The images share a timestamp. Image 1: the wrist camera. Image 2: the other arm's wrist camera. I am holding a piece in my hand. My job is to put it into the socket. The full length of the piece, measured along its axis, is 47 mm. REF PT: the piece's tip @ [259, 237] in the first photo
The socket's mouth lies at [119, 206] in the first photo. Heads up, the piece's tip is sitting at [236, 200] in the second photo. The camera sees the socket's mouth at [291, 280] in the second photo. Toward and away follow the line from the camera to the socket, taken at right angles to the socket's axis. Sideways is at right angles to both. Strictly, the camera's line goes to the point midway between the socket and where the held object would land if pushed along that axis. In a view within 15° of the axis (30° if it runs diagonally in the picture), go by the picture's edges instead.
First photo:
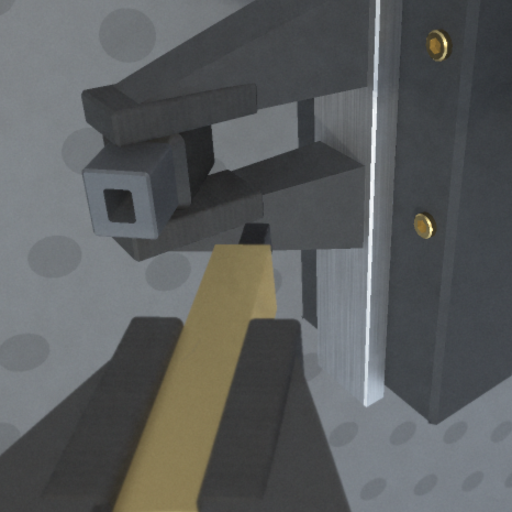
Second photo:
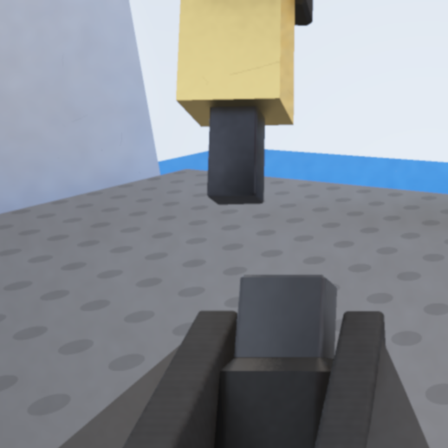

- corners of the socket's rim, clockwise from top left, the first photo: [102, 188], [131, 190], [136, 223], [108, 222]
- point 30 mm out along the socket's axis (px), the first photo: [15, 342]
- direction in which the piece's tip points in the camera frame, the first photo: [0.00, -0.55, 0.83]
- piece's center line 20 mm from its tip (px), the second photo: [240, 16]
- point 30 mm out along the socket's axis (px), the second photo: [302, 74]
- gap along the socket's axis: 4.7 mm
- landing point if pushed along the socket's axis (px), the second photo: [232, 246]
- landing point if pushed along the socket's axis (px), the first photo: [265, 220]
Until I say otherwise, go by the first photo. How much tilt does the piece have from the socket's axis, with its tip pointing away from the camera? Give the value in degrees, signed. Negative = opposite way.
-1
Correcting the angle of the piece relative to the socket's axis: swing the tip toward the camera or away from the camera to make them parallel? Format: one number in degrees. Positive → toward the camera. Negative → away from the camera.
-1
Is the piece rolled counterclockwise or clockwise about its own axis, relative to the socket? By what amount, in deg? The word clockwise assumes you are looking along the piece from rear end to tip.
counterclockwise, 2°
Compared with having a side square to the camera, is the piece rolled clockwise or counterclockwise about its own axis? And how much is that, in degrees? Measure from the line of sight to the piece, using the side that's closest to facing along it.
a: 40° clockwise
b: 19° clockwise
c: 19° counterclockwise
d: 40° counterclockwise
c
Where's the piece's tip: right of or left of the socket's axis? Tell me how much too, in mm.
right, 18.2 mm
